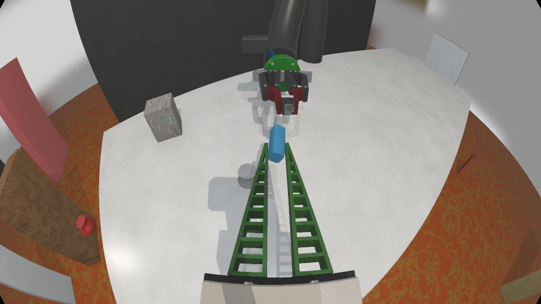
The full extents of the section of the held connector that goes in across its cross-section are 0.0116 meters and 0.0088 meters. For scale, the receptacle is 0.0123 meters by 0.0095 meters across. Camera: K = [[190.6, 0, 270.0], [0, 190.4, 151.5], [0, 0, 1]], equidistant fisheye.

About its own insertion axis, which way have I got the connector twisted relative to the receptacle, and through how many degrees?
Clockwise, through 27.2 degrees.
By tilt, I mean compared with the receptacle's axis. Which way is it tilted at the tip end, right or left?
right
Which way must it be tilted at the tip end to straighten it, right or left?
left
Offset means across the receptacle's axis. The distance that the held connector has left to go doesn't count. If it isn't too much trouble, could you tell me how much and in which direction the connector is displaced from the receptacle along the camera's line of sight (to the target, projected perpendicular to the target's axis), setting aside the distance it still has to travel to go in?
6.0 mm away from the camera
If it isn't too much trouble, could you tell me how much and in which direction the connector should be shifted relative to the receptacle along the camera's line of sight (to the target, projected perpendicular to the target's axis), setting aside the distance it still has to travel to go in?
6.0 mm toward the camera
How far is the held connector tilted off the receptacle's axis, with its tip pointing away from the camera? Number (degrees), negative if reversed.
-6.5
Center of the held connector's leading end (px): (278, 120)
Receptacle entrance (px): (288, 109)
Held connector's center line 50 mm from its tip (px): (276, 155)
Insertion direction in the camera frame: [0.00, -0.67, 0.74]
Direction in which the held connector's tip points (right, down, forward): [0.06, -0.76, 0.65]
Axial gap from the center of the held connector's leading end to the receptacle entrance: 12.3 mm
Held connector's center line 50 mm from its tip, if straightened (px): (279, 151)
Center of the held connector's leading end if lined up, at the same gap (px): (289, 114)
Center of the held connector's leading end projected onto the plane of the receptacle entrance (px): (277, 115)
